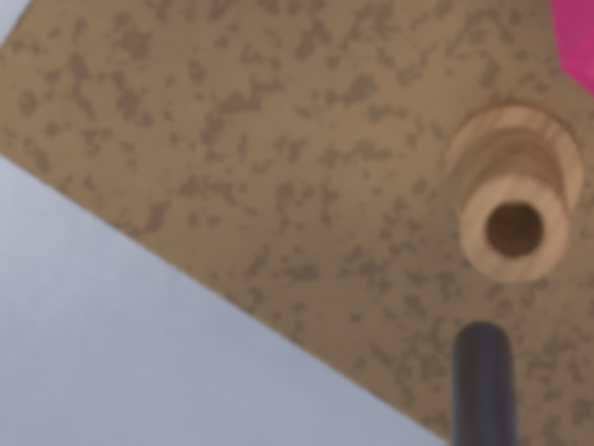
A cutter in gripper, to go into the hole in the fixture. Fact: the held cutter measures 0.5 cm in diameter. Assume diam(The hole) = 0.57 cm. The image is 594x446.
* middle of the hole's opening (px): [514, 230]
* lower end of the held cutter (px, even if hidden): [481, 348]
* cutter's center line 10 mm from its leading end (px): [484, 409]
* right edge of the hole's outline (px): [544, 230]
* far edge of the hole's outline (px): [515, 259]
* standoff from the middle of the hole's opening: 21.4 mm
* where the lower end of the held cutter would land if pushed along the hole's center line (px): [483, 245]
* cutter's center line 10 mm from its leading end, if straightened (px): [480, 409]

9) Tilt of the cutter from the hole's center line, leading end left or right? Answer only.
left

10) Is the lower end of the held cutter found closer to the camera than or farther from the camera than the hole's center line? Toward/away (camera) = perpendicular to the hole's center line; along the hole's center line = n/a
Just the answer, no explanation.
farther

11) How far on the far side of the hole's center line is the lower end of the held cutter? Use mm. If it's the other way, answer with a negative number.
1.4
